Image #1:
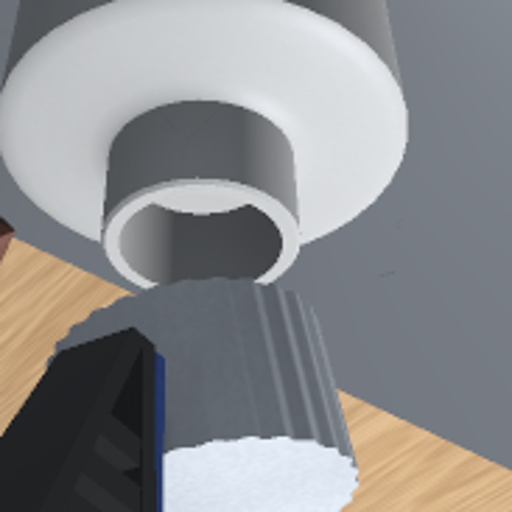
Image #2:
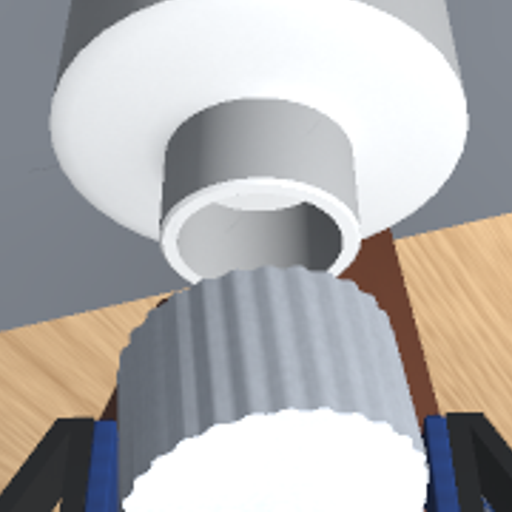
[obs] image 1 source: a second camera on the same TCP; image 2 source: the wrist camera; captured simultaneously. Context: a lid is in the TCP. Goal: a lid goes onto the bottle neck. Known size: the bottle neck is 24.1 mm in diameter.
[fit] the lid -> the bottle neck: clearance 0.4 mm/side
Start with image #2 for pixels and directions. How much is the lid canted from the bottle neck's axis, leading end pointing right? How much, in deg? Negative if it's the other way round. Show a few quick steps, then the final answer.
Leading end at [257, 363]
10 mm back along its center line: [269, 452]
If it were straight, that would be at [258, 460]
The difference has a component of 11.5 px right
At about 9.84 px/mm, that's 11.5 / 9.84 = 1.2 mm
Its tail end leans asin(1.2 / 10) = 7° that way, so its leading end points left
Answer: -7
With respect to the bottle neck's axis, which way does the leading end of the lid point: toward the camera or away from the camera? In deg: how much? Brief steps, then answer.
If it were straight, the lid would be seen about 62° from end-on
It's seen about 55° from end-on
Its tail end leans 62 - 55 = 7° toward the camera, so its leading end points away from the camera
Answer: away, 7°
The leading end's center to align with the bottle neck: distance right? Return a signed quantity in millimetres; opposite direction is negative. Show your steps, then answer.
Leading end at [257, 363], bottle neck at [259, 244]
Gap along the axis ≈ 13.3 mm
Pushed straight on, it lands at [256, 253]
Its miss has a component of 3.2 px left
Scale that way ≈ 8.39 px/mm
Offset = 3.2 / 8.39 = 0.4 mm
Answer: 0.4
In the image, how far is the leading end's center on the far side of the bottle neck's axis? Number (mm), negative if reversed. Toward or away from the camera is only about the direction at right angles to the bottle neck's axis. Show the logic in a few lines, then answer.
Image #2: leading end at [257, 363], bottle neck at [259, 244]
Image #1: leading end at [184, 355], bottle neck at [200, 245]
Let g be the gap along the axis, d the offset away from image #2's camera, and s the offset to the right in image #2
s ≈ -0.4 mm
In image #2 it looks 12.1 mm out along the axis: 0.84 g + 0.55 d = 12.1
In image #1 it looks -1.7 mm across the axis (right is positive): -0.87 d + 0.49 s = -1.7
Solving: g = 13.3 mm, d = 1.7 mm
Answer: 1.7
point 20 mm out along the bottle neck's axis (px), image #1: [199, 415]
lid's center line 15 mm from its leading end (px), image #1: [208, 504]
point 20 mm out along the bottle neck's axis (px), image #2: [261, 418]
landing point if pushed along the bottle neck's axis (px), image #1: [186, 247]
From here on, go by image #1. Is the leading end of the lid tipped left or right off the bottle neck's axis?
left
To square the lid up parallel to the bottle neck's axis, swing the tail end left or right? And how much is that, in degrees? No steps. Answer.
left, 10°
